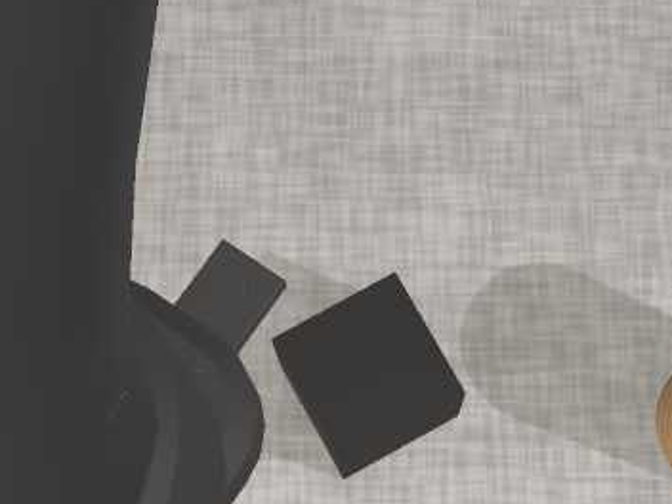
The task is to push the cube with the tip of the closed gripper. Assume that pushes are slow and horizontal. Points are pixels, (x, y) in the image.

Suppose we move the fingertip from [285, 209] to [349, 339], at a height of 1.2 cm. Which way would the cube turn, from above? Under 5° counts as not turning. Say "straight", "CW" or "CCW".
straight
